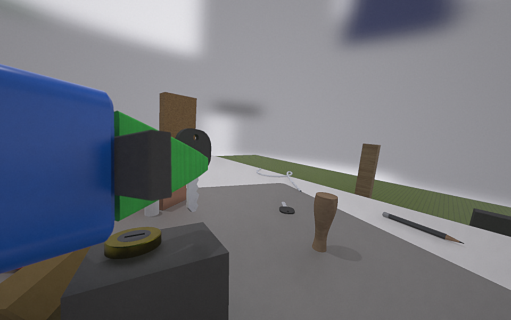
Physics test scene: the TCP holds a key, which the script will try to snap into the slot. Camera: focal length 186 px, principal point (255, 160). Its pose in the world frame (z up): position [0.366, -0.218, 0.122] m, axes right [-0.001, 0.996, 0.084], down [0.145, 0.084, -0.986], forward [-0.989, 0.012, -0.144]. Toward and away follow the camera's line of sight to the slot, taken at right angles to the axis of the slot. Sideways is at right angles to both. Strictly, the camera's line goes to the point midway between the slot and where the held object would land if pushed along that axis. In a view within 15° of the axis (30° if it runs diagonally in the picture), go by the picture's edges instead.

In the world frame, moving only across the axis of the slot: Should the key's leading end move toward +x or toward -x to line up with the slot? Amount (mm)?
+x, 16.7 mm

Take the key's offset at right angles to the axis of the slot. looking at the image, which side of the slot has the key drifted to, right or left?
right

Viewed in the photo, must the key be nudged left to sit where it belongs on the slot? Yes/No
Yes

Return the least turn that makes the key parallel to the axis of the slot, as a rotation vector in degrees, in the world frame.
[0, 2, 0]

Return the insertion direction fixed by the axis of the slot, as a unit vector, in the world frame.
[0.12, 0.07, -0.99]

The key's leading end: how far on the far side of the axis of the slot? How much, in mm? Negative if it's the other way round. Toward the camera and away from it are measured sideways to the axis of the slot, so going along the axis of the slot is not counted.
5.3

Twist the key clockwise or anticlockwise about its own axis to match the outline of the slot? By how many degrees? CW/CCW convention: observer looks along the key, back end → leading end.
Unclear from this view: probably between 32° clockwise and 0°. I'd look again from closer, or from another side.

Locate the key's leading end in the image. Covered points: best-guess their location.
(193, 211)

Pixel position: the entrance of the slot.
(134, 235)

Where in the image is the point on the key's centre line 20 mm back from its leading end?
(193, 176)

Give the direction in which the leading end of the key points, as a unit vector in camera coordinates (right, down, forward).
[-0.02, 1.00, -0.01]

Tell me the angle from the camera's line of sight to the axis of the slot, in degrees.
70°

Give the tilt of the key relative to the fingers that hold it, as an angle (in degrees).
91°

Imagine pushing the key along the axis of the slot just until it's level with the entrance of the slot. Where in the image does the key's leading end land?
(192, 223)

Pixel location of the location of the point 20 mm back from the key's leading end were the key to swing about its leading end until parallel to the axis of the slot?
(193, 176)
